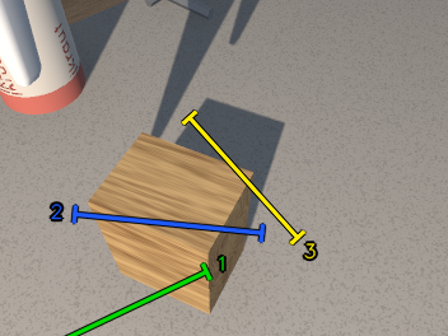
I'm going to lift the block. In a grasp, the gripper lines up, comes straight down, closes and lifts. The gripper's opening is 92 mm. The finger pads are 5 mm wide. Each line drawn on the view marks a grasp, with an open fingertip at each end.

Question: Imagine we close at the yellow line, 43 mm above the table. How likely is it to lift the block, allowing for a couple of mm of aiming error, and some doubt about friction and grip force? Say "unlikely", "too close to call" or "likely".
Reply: unlikely
